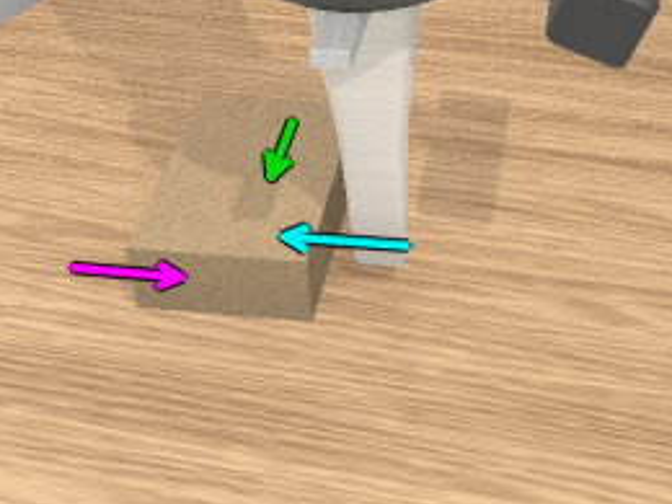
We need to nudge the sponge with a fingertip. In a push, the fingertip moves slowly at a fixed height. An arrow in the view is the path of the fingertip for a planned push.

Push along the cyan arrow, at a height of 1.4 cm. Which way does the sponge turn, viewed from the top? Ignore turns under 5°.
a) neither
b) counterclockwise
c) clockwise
c

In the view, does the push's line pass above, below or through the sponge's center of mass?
Below it

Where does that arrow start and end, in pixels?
From (406, 245) to (284, 236)
